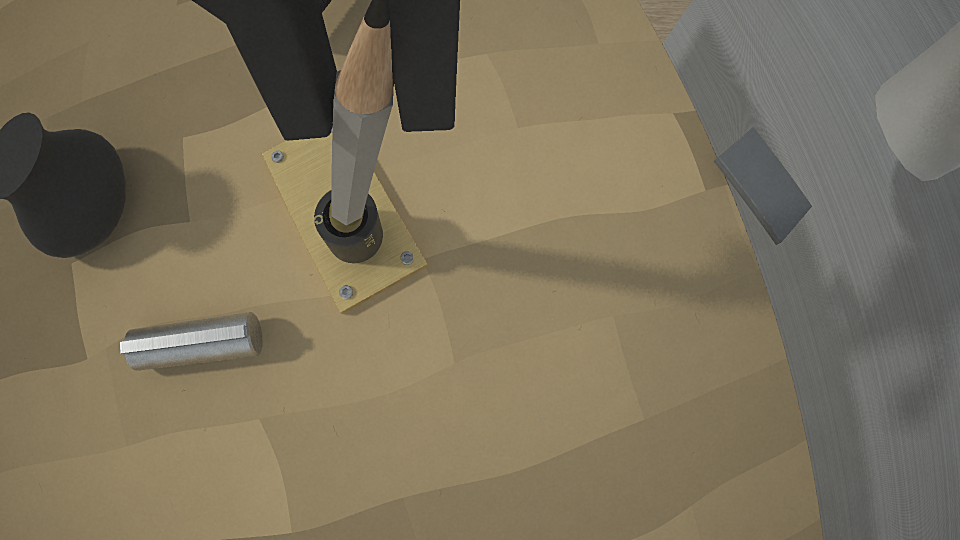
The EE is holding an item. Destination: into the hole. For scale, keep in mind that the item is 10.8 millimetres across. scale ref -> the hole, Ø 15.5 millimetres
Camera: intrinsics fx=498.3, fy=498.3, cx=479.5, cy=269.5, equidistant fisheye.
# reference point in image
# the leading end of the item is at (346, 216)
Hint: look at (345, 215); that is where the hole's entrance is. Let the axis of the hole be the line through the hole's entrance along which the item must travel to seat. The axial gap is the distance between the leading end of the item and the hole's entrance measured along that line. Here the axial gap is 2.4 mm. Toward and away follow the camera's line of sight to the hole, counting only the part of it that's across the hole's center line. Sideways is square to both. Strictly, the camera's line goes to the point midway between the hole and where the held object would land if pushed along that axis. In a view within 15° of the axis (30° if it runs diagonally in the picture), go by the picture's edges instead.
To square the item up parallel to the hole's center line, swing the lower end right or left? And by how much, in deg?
right, 7.0°

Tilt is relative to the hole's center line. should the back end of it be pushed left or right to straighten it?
left

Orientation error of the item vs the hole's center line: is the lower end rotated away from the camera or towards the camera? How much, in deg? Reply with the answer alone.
away, 9.4°

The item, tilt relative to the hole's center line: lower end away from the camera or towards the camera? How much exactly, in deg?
away, 9.4°

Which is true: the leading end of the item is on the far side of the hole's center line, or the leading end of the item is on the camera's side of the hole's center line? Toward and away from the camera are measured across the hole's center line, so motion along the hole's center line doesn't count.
camera's side

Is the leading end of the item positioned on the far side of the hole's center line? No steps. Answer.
no

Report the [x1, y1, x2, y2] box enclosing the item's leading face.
[332, 204, 359, 230]

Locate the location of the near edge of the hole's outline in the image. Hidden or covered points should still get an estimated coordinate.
(354, 234)

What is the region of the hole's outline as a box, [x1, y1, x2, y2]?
[322, 193, 368, 237]

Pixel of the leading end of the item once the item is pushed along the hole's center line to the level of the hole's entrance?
(347, 219)

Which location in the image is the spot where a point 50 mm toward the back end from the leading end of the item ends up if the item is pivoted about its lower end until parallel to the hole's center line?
(315, 148)
